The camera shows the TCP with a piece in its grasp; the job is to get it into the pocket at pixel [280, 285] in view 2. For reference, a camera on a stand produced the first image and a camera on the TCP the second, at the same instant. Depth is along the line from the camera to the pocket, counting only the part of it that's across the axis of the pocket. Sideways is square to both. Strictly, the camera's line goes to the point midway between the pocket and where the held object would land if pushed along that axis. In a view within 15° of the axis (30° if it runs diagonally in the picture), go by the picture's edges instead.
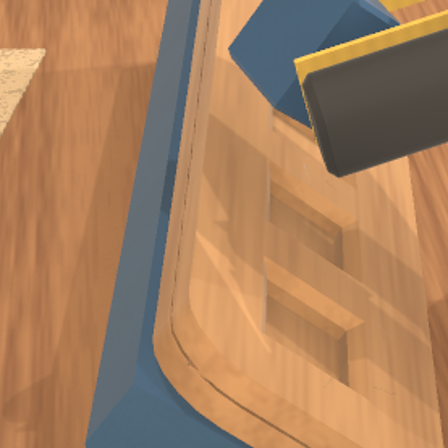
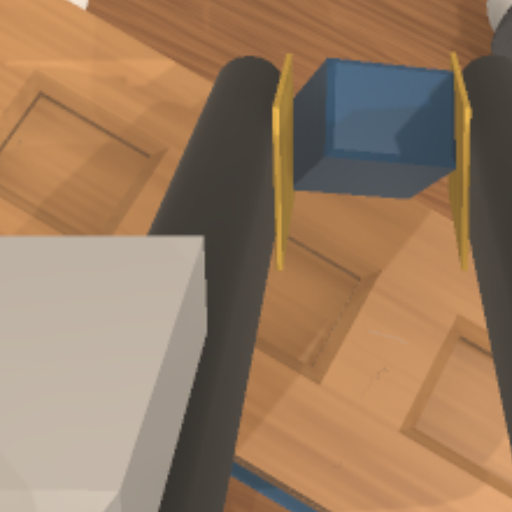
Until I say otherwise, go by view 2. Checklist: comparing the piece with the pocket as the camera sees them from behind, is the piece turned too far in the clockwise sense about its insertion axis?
No
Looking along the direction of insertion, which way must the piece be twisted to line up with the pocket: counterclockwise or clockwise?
clockwise
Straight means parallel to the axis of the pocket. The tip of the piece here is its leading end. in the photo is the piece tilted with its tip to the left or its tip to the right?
left
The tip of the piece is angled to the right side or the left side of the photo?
It is angled to the left side.
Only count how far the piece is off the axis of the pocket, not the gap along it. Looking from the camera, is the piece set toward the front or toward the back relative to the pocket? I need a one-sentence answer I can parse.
It is set toward the back.
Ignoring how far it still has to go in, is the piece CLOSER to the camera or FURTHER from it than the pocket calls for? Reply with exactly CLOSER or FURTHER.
FURTHER
